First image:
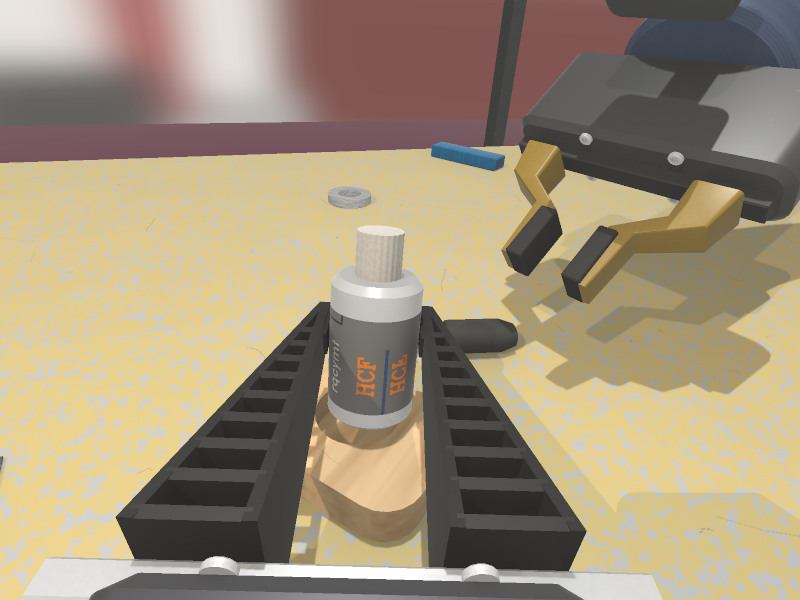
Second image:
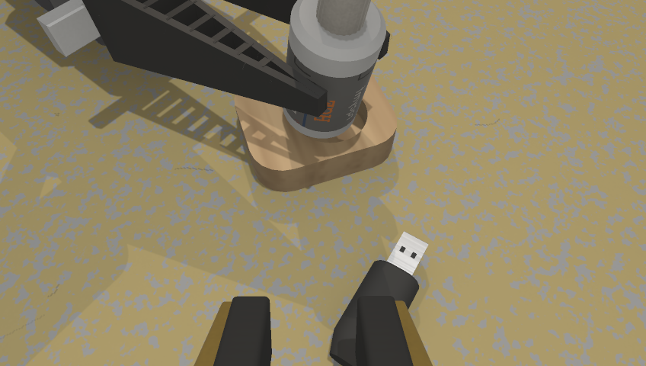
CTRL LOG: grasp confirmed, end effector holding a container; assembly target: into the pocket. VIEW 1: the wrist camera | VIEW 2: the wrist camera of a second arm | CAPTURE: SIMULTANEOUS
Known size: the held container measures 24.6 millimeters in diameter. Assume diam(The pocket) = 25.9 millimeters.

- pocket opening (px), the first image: (358, 411)
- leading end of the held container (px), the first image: (369, 408)
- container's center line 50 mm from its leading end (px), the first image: (380, 243)
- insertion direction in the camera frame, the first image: [-0.05, 0.85, 0.53]
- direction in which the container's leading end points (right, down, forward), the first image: [-0.08, 0.93, 0.35]
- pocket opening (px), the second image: (329, 112)
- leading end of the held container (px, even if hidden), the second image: (318, 109)
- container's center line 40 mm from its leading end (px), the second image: (339, 20)
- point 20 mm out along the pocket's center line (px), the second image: (330, 68)
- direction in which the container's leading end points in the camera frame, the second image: [-0.14, 0.40, 0.90]
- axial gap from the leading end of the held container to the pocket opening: 3.3 mm
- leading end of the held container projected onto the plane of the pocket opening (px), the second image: (318, 116)
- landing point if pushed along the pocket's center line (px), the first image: (369, 416)
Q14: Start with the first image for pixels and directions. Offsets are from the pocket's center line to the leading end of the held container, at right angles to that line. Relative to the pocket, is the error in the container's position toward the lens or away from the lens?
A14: Toward the lens
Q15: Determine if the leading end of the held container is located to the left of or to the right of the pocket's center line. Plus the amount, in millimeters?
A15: right, 3.3 mm
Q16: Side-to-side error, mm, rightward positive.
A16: 3.3 mm
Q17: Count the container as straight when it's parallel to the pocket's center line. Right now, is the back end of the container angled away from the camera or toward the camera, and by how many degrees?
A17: Away from the camera, 11.3 degrees
